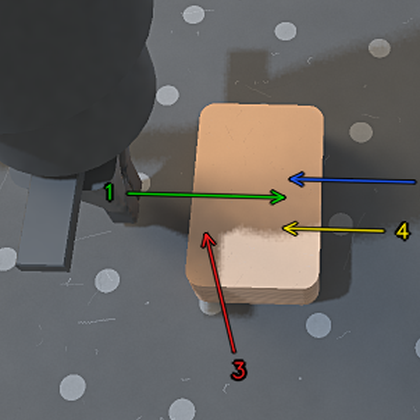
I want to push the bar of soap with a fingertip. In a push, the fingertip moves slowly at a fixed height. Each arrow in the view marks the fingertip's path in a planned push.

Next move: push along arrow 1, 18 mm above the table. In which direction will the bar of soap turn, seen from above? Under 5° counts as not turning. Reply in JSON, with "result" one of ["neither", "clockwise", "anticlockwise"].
{"result": "neither"}

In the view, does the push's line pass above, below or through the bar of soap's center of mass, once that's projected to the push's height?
Through it

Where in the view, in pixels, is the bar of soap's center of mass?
[259, 202]

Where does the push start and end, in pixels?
From [128, 193] to [283, 197]
